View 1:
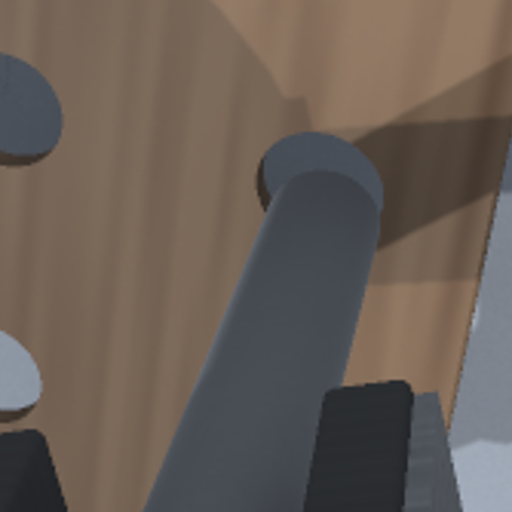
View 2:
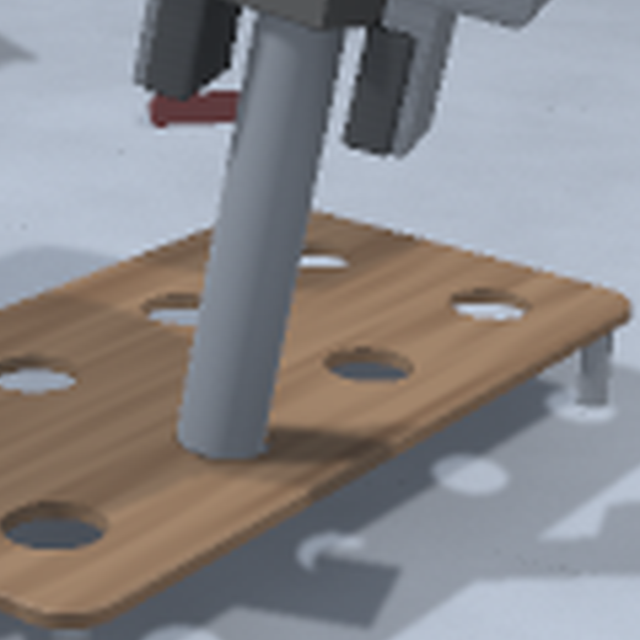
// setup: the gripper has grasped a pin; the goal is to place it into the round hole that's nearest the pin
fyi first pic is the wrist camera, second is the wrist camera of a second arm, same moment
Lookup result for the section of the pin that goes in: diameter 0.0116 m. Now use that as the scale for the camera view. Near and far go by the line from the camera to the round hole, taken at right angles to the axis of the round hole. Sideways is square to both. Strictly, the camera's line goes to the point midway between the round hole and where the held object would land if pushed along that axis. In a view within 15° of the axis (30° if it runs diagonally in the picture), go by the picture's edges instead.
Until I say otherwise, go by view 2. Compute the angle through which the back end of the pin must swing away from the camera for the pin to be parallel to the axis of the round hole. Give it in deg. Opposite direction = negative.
-1
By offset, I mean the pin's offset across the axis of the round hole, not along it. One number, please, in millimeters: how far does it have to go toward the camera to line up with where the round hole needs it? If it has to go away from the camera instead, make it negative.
-3 mm
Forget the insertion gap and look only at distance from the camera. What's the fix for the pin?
Move it away from the camera.
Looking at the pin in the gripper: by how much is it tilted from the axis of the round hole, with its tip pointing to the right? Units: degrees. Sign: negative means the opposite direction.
-8
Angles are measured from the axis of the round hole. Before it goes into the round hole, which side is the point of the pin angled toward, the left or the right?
It's angled toward the left.
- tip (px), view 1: (323,222)
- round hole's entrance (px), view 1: (319,190)
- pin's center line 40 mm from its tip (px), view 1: (241,472)
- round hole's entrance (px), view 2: (225,437)
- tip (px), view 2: (219,440)
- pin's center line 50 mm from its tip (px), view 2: (289,81)
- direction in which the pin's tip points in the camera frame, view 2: [-0.19, 0.90, 0.40]
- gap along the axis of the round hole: 1 mm
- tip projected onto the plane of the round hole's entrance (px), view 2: (219,446)
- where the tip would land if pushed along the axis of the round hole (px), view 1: (326,217)
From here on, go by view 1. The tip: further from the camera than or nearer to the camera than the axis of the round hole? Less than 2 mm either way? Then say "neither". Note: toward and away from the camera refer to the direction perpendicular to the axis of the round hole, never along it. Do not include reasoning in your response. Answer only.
further
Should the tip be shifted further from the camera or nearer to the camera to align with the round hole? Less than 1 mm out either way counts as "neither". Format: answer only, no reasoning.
nearer
